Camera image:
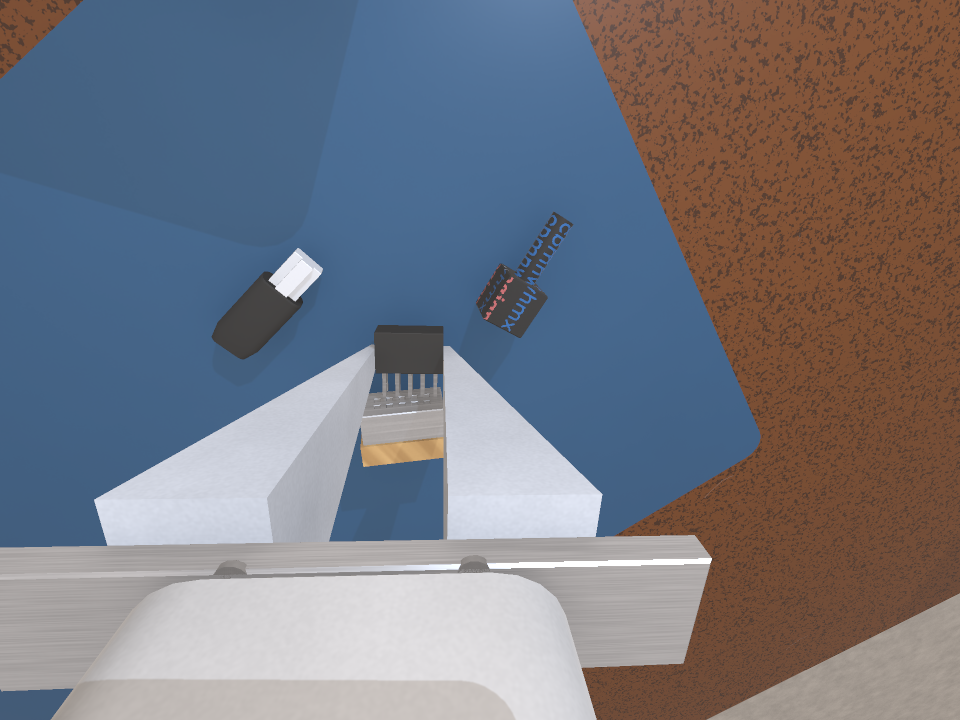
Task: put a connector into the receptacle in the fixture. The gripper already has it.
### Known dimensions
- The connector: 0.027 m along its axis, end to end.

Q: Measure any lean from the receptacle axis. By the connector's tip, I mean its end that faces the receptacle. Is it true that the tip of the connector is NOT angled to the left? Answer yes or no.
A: no
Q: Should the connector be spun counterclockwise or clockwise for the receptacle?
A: Counterclockwise
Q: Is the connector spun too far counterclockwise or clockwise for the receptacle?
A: Clockwise
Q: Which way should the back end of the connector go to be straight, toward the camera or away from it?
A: Toward the camera, by 6°.
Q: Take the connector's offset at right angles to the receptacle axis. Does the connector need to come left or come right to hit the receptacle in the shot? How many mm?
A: Left, 4 mm
